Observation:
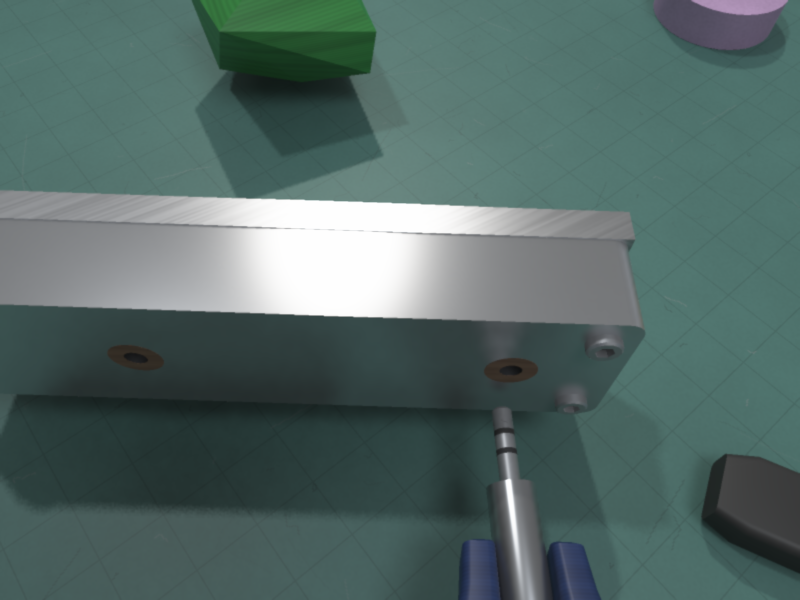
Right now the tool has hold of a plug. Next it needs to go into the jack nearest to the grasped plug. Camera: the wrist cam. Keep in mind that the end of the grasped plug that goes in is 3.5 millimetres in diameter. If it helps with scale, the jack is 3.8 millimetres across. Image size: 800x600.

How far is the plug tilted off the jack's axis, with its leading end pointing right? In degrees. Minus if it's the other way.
-4

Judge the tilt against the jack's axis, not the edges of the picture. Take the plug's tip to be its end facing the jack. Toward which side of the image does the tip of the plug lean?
Left

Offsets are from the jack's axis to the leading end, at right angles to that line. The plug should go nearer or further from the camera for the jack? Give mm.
Nearer, 10.6 mm.

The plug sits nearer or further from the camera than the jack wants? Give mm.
Further, 10.6 mm.

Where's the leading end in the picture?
(501, 409)

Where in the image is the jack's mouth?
(510, 370)

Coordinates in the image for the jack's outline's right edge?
(522, 369)

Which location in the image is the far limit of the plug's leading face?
(501, 411)

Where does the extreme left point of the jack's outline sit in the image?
(499, 371)

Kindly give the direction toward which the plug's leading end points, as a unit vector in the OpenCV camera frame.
[-0.04, -0.84, 0.55]

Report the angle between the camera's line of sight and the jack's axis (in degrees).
63

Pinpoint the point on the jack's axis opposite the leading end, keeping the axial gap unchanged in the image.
(511, 382)

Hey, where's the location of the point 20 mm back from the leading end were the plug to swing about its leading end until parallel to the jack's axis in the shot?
(507, 523)
